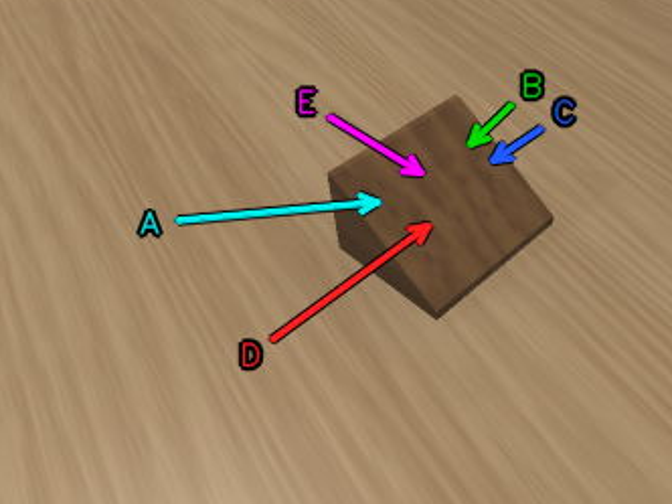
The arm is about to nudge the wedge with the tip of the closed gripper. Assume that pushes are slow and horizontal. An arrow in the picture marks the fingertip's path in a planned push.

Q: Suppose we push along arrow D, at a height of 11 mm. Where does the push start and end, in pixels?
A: From (272, 339) to (428, 226)

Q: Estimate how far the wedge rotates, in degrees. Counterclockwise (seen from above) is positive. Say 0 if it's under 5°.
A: 19
